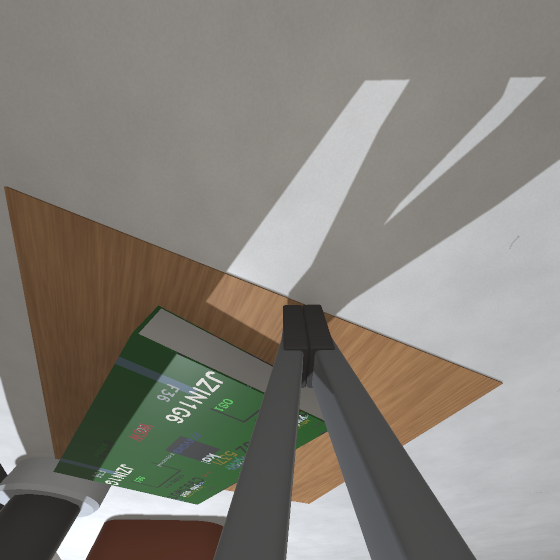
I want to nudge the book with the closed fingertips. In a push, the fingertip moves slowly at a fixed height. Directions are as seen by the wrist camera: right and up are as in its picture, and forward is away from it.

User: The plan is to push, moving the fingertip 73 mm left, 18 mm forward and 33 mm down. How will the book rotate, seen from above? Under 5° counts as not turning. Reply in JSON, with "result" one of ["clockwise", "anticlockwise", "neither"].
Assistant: {"result": "anticlockwise"}
